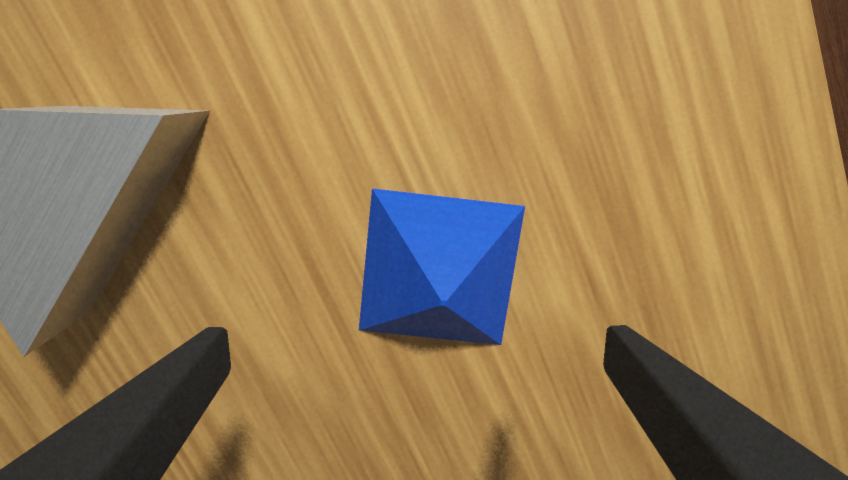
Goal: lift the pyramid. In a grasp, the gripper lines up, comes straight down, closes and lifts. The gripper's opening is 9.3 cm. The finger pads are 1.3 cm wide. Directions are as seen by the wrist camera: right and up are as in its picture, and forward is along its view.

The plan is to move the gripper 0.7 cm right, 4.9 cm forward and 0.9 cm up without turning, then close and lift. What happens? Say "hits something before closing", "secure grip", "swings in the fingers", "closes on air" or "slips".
slips

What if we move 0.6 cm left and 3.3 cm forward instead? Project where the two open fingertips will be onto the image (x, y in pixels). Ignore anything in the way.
(248, 328) and (550, 326)

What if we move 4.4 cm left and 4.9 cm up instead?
(51, 148) and (428, 148)
